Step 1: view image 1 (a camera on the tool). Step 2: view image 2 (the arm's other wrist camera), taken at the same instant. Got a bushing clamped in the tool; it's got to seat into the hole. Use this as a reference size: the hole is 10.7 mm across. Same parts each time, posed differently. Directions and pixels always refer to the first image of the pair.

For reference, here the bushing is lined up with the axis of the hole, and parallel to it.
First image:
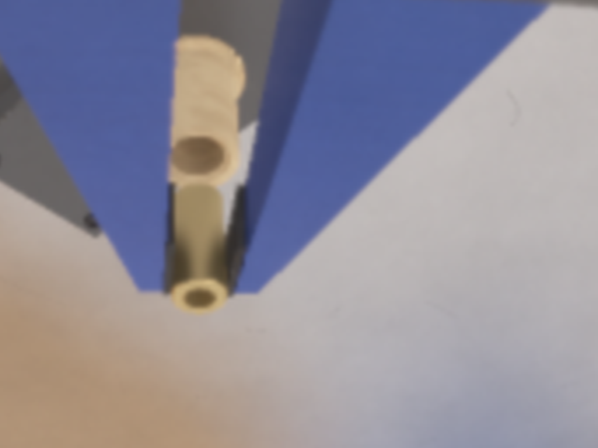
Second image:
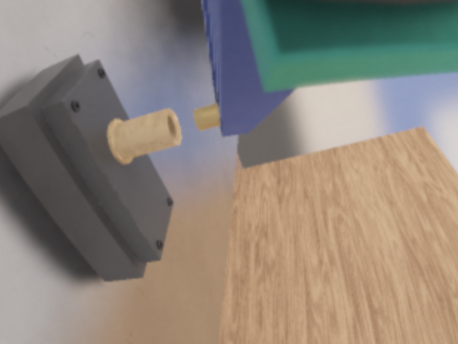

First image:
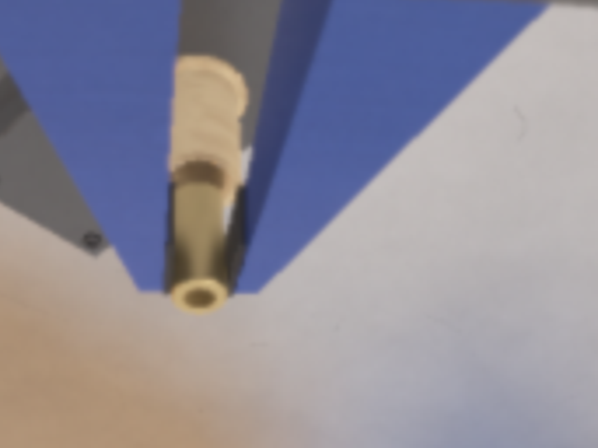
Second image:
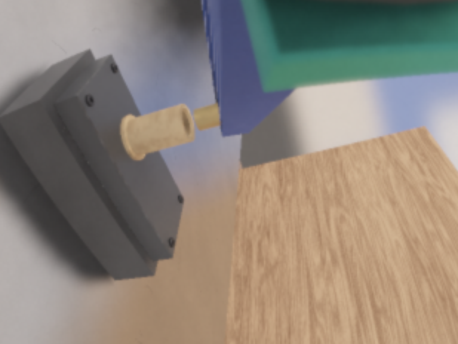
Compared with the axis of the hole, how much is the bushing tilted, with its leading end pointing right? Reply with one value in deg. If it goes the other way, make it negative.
-0.1
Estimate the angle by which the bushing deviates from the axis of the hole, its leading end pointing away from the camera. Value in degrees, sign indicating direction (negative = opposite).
0.1
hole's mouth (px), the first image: [198, 184]
